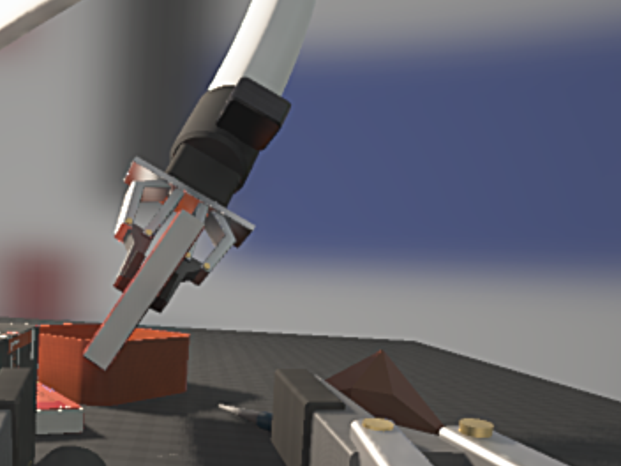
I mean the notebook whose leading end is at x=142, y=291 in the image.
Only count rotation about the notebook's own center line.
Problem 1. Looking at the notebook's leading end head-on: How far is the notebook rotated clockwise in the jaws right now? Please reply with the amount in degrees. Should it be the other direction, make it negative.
4
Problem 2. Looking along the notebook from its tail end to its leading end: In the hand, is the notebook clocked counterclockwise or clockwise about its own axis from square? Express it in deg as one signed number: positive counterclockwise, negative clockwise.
4
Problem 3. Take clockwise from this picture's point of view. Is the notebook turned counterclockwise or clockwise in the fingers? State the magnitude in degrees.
Clockwise, 4°
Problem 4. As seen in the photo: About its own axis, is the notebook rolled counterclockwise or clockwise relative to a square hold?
Clockwise
